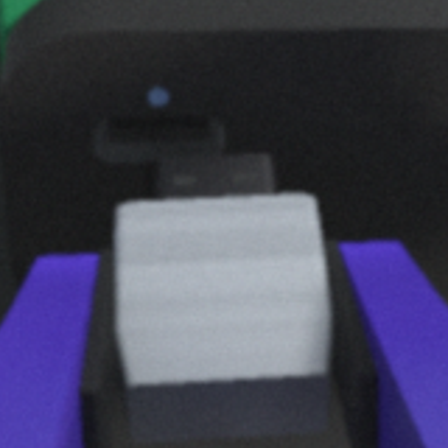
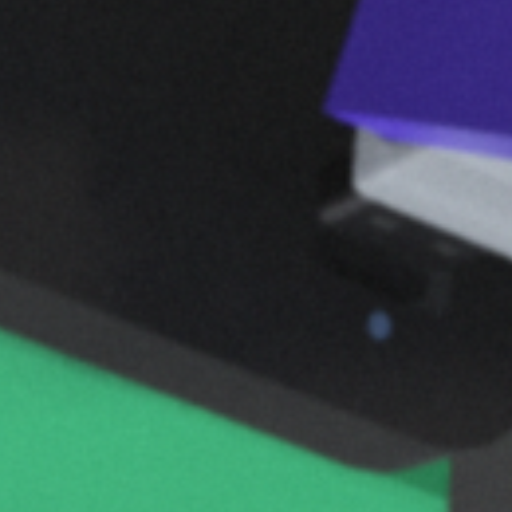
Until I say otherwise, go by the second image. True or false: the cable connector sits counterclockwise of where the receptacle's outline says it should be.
True.

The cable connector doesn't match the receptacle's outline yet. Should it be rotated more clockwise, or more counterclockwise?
It should be rotated more clockwise.

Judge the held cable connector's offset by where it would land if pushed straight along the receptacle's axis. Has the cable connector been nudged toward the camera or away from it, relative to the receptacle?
Toward it

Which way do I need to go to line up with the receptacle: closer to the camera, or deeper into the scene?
Deeper into the scene.

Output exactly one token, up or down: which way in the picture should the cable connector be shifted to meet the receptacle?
down

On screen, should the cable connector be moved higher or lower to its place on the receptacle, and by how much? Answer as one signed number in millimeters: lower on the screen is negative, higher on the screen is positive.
-3.2 mm
